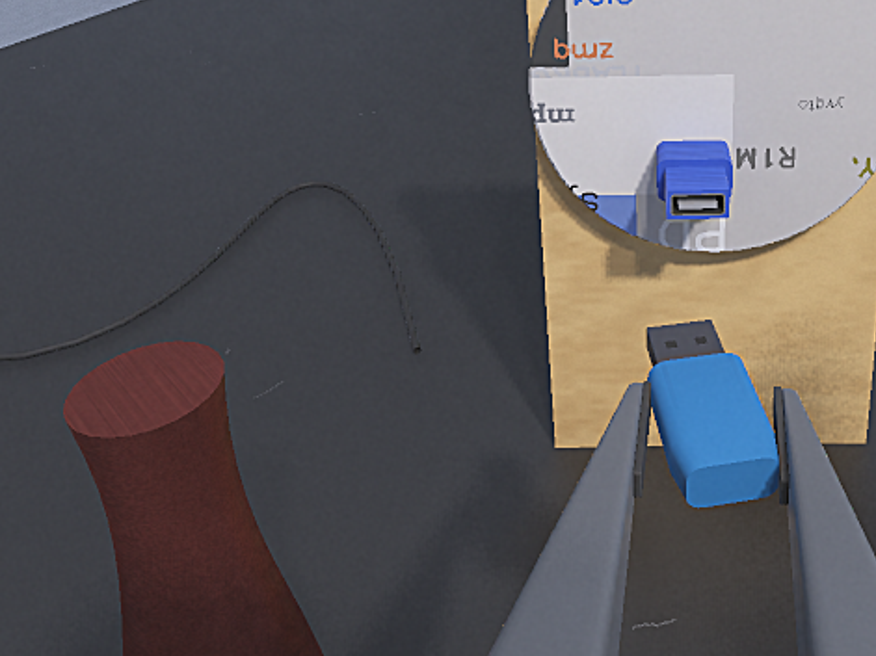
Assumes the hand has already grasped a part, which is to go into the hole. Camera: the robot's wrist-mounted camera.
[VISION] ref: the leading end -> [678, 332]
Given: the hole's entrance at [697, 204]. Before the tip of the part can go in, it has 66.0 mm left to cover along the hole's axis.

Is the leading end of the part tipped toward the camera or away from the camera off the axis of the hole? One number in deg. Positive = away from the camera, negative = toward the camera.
-2

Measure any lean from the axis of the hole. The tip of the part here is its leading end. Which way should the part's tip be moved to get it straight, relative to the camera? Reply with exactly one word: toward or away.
away

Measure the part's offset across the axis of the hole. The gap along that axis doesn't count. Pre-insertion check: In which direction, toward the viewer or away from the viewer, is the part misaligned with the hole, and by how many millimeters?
Toward the viewer, 10.9 mm

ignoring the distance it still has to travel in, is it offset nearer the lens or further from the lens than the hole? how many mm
nearer the lens, 10.9 mm

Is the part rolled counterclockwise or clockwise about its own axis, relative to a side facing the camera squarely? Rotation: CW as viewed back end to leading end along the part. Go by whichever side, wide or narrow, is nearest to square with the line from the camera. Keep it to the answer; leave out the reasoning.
clockwise

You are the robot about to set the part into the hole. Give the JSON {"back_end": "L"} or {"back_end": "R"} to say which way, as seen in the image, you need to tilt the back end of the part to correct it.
{"back_end": "L"}
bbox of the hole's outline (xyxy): [672, 194, 723, 214]
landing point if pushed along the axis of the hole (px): [666, 168]
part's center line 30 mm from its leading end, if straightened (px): [687, 454]
